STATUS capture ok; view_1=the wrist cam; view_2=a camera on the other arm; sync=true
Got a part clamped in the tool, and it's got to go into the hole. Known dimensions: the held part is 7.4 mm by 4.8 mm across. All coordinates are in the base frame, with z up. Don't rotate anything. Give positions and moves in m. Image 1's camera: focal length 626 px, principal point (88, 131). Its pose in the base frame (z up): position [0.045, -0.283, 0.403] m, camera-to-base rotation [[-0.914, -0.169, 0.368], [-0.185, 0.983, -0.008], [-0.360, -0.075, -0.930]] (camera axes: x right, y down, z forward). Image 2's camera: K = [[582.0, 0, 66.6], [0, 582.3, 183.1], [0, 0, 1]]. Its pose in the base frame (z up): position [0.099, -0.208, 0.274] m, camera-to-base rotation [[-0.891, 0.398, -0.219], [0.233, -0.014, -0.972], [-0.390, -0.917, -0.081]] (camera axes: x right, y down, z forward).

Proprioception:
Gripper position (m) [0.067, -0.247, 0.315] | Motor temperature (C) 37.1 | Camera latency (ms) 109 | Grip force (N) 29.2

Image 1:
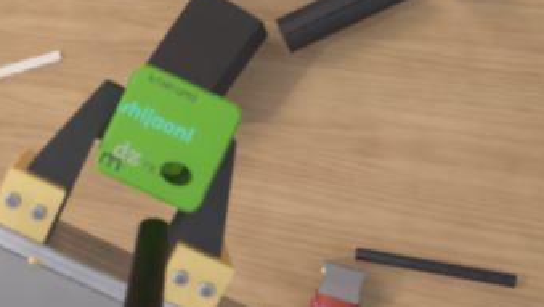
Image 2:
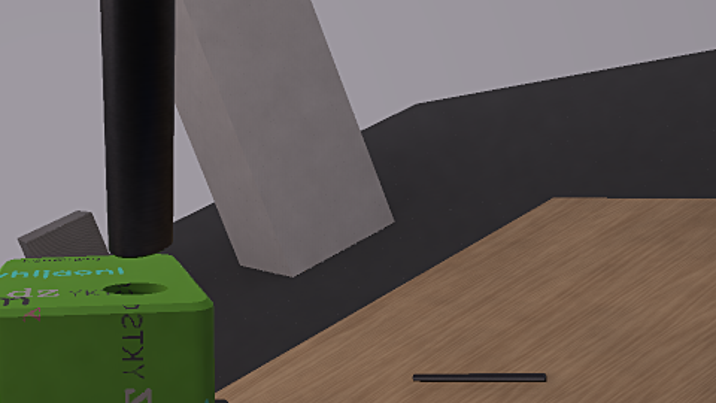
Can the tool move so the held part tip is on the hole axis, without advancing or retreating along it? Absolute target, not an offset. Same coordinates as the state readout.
[0.063, -0.259, 0.315]

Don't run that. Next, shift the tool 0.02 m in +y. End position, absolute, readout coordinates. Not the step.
[0.067, -0.227, 0.315]
